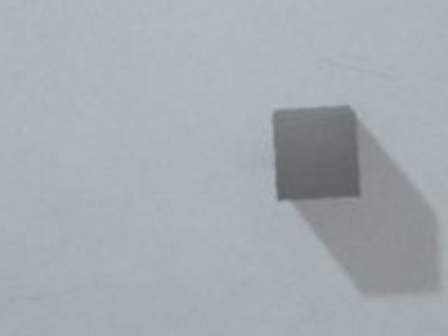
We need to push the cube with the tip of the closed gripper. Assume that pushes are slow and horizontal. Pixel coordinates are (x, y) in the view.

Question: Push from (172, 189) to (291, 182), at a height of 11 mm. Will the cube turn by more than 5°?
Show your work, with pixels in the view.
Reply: In the view, it goes mostly right.
The center of mass is at (314, 150).
The push's line passes below the center of mass.
Pushing right, below the center of mass, turns it counterclockwise.
Answer: Yes
